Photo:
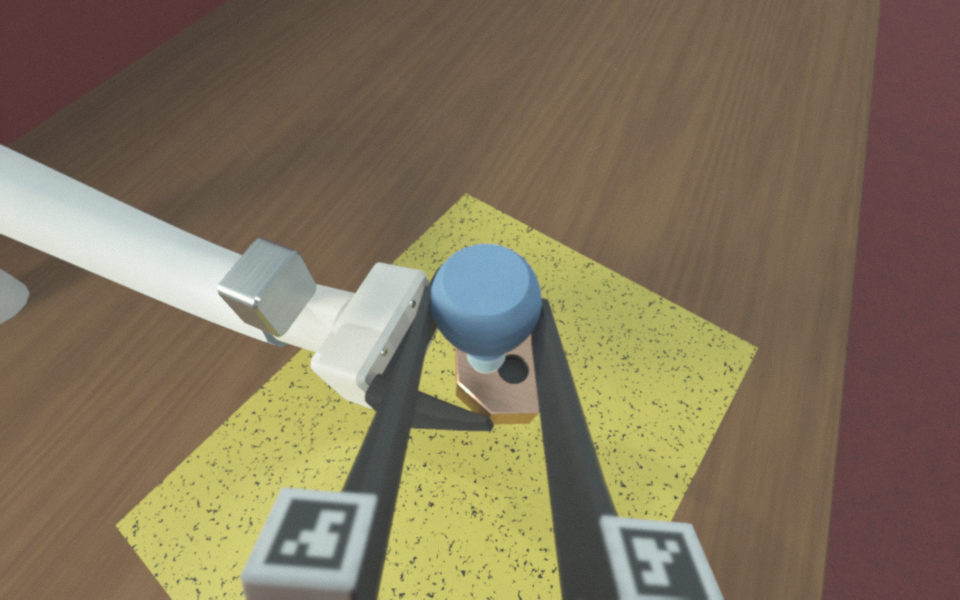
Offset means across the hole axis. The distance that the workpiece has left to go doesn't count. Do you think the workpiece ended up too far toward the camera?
Yes

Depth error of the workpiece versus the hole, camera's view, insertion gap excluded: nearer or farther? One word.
nearer

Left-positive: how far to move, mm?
-14.3 mm

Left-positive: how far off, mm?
14.3 mm

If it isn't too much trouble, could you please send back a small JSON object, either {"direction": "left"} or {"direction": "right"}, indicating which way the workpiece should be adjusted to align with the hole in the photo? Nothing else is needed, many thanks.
{"direction": "right"}

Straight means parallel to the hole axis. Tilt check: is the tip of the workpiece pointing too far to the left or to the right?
right
